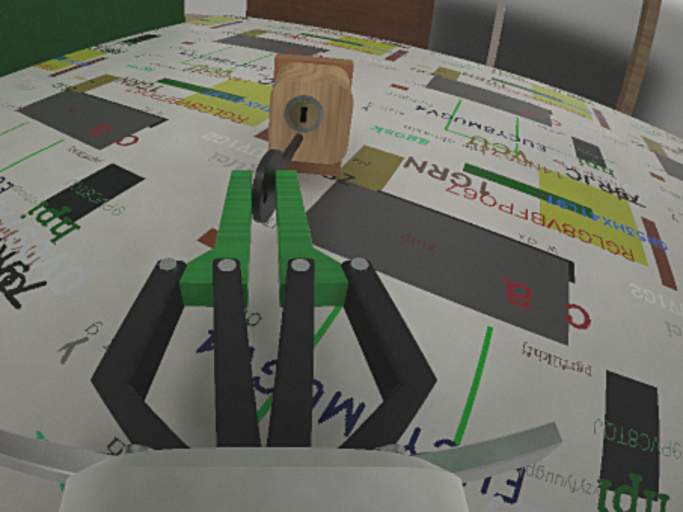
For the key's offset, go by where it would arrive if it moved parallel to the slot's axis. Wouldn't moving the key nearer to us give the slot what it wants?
Yes

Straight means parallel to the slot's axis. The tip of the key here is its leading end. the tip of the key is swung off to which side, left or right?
right

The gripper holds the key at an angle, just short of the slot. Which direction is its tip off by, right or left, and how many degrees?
Right, 13 degrees

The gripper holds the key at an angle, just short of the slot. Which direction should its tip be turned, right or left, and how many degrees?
Left, 13 degrees
